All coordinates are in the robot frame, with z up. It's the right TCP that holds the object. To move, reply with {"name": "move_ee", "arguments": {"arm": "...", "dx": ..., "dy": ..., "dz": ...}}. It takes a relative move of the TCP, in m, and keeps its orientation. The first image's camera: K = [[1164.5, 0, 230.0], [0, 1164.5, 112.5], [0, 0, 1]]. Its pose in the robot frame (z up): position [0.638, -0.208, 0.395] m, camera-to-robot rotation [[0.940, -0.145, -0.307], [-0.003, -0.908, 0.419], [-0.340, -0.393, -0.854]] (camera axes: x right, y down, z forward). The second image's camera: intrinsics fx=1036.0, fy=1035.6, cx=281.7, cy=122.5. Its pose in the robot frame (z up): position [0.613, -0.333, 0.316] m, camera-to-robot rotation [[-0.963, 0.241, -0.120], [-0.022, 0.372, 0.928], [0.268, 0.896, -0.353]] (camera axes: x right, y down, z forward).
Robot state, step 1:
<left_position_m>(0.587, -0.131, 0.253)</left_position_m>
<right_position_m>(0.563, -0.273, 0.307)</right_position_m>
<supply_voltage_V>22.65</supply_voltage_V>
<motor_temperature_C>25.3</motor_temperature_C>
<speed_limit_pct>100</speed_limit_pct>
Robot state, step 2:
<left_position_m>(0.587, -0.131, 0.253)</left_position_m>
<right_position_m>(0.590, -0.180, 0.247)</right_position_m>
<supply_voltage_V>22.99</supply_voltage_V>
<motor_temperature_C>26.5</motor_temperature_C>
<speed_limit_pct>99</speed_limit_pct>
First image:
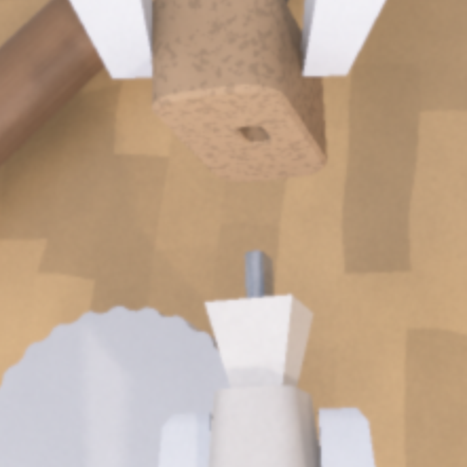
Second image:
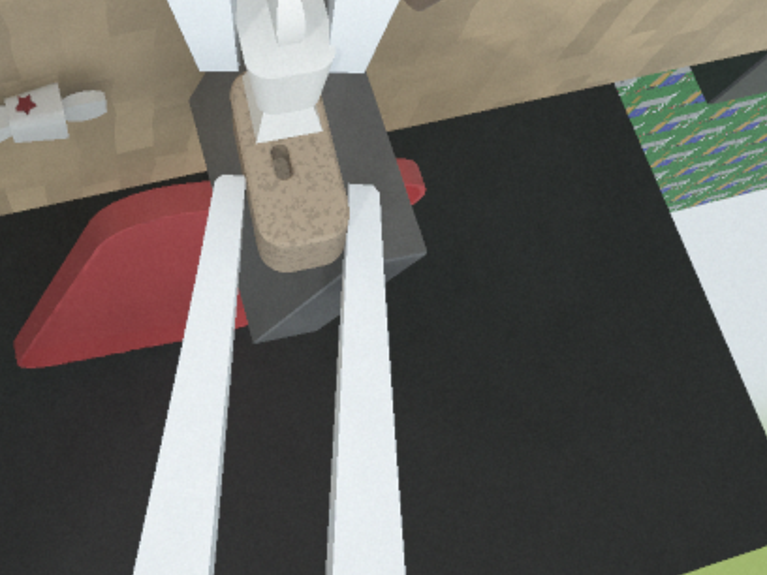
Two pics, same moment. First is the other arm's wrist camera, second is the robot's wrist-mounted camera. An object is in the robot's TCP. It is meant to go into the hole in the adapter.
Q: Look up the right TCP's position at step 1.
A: (0.563, -0.273, 0.307)
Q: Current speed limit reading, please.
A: 99%
